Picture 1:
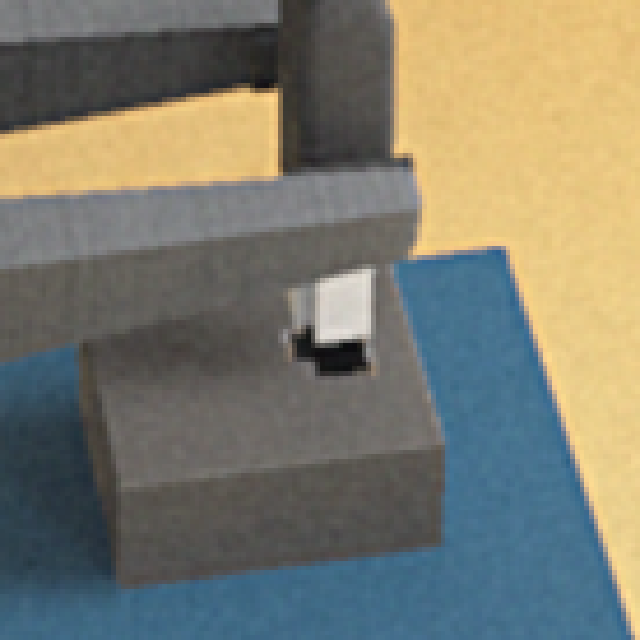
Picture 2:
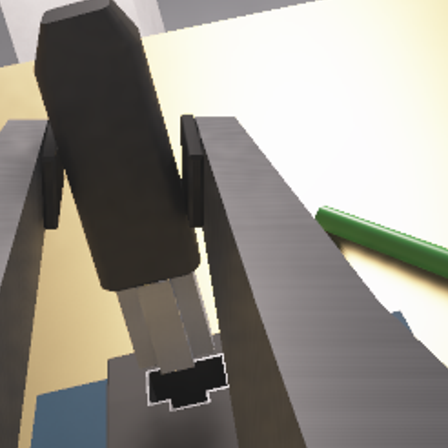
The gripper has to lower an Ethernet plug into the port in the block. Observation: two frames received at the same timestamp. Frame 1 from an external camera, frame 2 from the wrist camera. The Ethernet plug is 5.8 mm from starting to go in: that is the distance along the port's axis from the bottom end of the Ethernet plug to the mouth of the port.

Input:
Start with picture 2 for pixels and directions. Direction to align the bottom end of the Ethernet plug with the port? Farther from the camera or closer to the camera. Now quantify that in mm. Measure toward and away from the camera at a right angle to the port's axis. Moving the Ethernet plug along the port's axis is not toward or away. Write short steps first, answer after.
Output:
Picture 2: tip at [176, 347], port at [186, 379]
Picture 1: tip at [335, 307], port at [335, 342]
Let g be the gap along the axis, d the offset away from picture 2's camera, and s the offset to the right in picture 2
s ≈ -0.2 mm
In picture 2 it looks 4.6 mm out along the axis: 0.79 g + 0.61 d = 4.6
In picture 1 it looks -0.1 mm across the axis (right is positive): 0.95 d + 0.31 s = -0.1
Solving: g = 5.9 mm, d = 0.0 mm
Final answer: 0.0 mm
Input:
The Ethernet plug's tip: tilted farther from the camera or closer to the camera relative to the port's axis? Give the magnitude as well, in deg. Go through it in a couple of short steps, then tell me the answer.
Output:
If it were straight, the Ethernet plug would be seen about 54° from end-on
It's seen about 54° from end-on
Its back end leans 54 - 54 = 0°
Final answer: 0°
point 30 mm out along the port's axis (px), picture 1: [336, 164]
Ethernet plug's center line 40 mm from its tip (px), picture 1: [337, 65]
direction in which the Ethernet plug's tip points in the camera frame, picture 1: [0.08, 0.72, 0.69]
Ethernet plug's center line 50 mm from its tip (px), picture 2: [86, 45]
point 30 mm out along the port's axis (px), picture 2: [134, 207]
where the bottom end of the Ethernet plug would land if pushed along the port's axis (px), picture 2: [185, 379]
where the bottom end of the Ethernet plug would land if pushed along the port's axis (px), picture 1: [335, 341]
